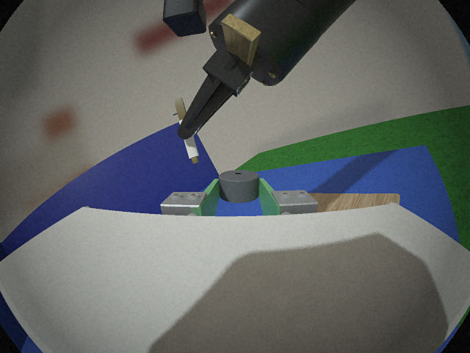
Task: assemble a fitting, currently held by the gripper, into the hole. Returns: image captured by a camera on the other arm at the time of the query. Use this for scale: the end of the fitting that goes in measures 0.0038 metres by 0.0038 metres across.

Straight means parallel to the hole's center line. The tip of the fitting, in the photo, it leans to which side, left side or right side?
right

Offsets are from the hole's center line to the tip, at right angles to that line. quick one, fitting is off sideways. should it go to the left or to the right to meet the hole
to the right

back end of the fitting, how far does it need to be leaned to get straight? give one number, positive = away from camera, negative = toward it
-13°

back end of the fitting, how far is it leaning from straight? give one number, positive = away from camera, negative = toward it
+13°

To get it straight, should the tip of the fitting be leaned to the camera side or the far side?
Lean it 13° to the far side.
